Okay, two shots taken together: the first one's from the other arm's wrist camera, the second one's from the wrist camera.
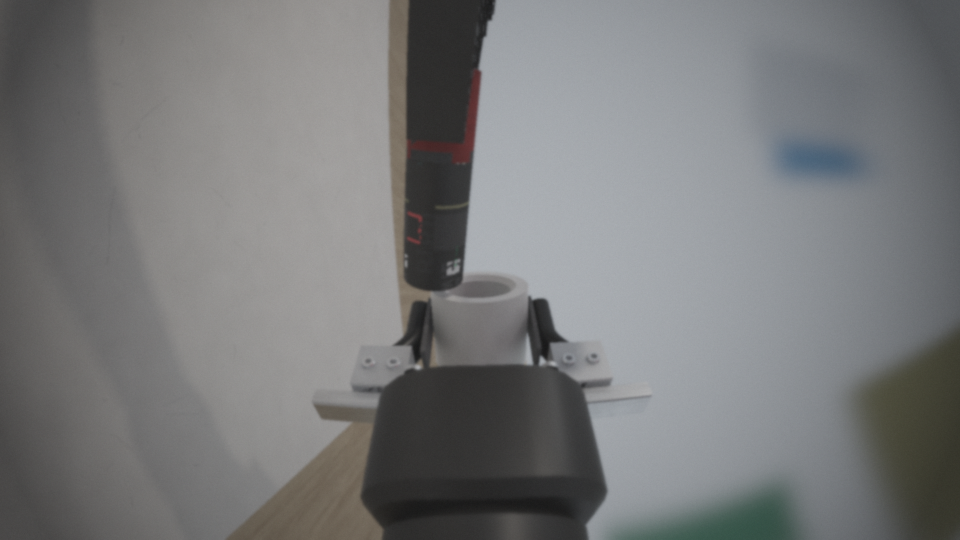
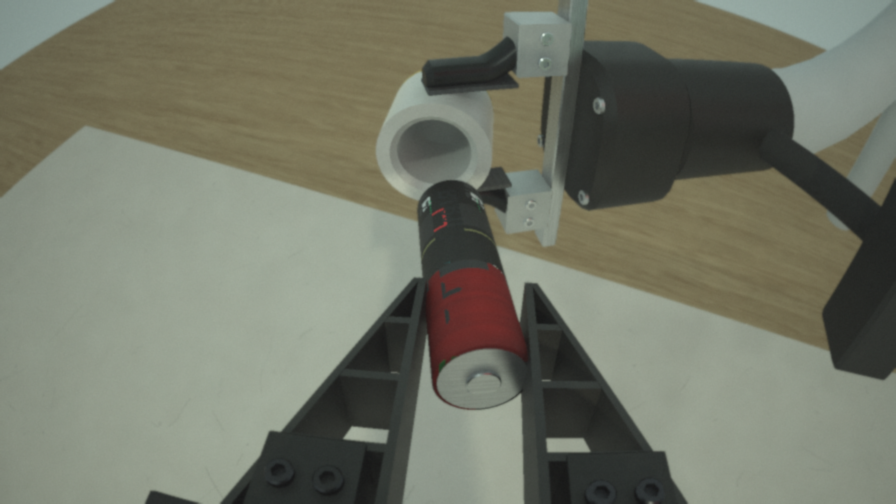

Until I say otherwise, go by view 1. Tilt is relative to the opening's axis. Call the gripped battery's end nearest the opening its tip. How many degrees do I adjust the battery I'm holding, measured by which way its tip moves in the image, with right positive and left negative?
6°
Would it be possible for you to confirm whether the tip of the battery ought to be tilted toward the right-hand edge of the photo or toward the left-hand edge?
It ought to be tilted toward the right-hand edge.
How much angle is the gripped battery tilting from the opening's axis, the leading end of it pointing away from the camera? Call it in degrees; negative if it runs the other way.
+11
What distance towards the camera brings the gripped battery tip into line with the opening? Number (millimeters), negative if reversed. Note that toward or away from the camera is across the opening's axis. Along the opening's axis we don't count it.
-4.4
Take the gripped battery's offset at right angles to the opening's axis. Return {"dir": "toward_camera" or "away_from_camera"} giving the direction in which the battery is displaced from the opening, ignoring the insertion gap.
{"dir": "toward_camera"}
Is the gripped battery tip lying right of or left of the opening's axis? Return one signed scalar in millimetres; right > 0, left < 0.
-16.4
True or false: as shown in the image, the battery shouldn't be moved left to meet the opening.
True
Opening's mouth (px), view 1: (479, 285)
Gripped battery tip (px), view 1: (433, 277)
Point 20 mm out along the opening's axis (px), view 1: (477, 231)
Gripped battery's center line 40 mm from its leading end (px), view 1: (439, 163)
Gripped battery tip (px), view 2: (450, 208)
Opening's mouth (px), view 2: (433, 156)
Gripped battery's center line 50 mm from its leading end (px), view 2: (470, 315)
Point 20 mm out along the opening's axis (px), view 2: (424, 193)
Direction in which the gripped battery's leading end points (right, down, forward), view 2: [-0.10, -0.58, 0.81]
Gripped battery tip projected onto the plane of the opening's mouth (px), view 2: (451, 199)
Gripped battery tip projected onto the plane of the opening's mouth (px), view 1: (434, 291)
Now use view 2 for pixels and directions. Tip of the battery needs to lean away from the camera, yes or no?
No
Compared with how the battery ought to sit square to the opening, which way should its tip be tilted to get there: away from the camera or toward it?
Toward it
